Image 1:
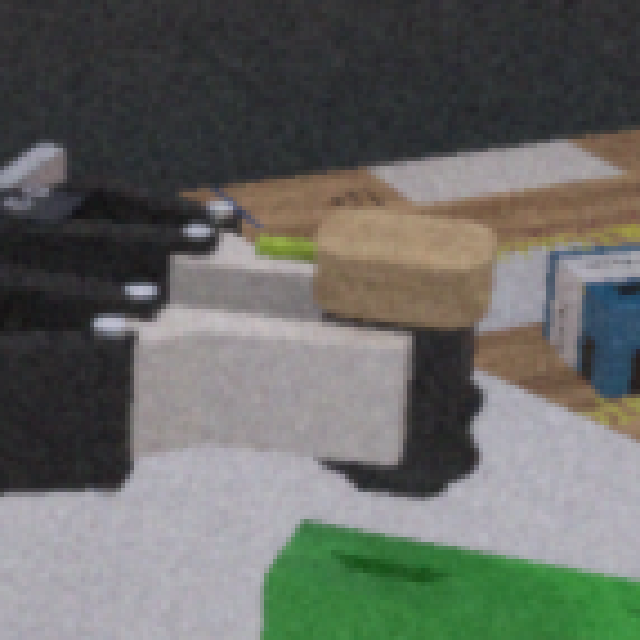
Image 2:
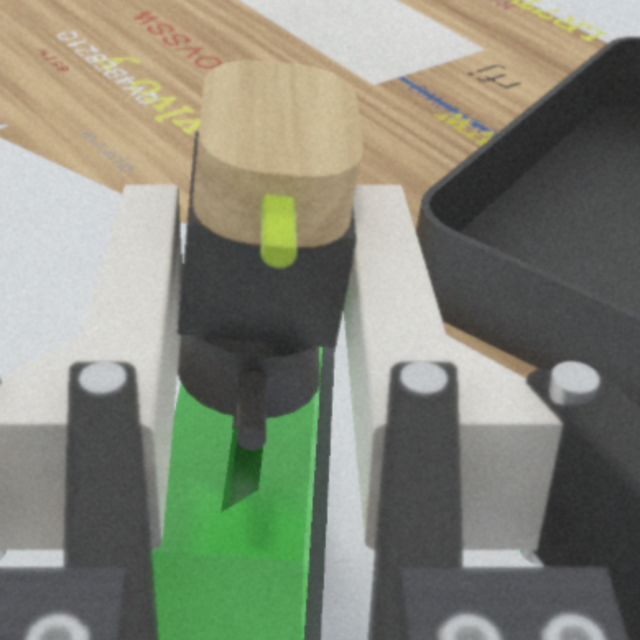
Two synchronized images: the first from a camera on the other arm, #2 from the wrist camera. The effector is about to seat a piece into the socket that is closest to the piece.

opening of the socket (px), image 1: (388,569)

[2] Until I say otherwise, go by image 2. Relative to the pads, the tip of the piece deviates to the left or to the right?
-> left
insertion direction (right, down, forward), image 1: [-0.05, 0.96, 0.28]

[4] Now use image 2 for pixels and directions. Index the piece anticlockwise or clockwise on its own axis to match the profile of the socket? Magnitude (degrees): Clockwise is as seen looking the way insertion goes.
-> 5° clockwise

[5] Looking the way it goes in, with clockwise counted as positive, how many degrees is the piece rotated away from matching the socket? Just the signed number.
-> -5
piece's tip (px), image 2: (243,389)
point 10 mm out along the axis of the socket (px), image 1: (392,514)
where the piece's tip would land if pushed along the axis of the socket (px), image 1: (387,569)
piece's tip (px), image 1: (393,491)

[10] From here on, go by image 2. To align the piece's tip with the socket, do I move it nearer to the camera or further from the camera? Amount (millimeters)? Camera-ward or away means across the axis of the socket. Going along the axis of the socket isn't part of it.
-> 0 mm
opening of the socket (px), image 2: (245,458)
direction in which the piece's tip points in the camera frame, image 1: [-0.03, 0.92, 0.38]

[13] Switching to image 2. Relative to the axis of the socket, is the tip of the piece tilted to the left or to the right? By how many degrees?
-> 6° left
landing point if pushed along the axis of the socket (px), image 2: (244,459)
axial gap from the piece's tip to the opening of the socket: 14 mm
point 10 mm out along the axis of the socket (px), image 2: (244,409)
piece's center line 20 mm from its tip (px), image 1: (398,382)
